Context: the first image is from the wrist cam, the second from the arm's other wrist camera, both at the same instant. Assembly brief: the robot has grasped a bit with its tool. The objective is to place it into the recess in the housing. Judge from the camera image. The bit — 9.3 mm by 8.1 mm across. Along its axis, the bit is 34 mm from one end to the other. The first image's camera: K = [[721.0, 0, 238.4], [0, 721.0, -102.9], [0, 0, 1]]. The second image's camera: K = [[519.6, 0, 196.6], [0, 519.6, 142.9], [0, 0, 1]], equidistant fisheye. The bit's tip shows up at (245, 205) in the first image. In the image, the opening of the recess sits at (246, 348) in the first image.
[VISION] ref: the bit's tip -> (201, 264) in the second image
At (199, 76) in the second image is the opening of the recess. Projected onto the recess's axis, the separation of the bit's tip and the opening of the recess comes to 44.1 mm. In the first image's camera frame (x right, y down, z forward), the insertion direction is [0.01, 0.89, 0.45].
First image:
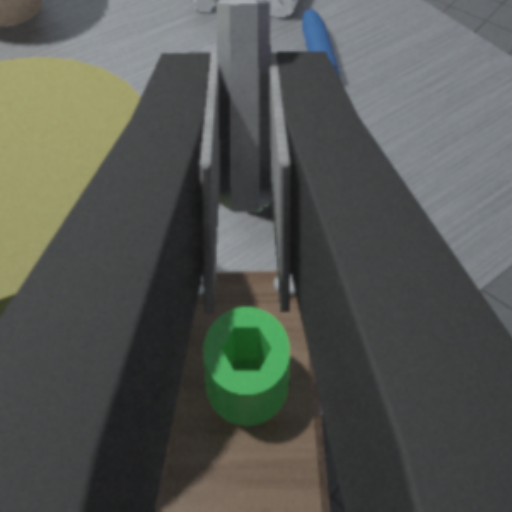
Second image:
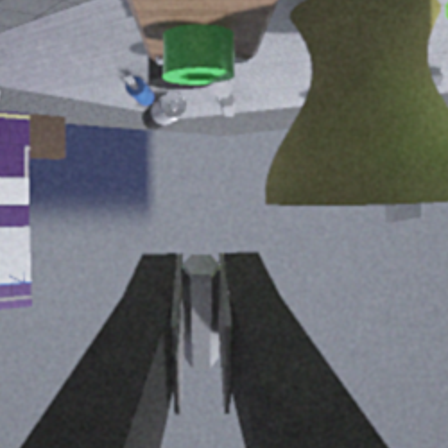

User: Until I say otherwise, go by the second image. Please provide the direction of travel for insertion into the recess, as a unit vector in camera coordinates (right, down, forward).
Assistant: [-0.01, -1.00, 0.09]

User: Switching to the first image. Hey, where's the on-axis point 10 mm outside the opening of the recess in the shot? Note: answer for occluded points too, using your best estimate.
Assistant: (246, 316)

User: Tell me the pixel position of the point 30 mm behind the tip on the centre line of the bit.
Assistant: (243, 25)

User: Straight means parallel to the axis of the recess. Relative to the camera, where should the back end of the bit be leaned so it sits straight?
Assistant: Toward the camera

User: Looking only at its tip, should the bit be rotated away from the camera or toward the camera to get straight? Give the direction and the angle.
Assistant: Away from the camera, 32°

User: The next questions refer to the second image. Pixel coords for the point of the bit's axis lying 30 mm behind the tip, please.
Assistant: (201, 348)

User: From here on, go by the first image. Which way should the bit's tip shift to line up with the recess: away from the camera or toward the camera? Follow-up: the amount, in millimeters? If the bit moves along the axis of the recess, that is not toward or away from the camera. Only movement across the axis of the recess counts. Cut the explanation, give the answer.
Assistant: away, 2.8 mm

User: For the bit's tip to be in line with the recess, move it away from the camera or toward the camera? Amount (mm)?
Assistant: away, 2.8 mm

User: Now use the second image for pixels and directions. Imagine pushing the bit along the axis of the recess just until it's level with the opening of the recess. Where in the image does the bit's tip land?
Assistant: (198, 74)

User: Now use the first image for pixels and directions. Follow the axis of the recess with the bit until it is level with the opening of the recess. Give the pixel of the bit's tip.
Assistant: (247, 362)

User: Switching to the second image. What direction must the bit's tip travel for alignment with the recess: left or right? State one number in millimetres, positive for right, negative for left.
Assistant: 0.1
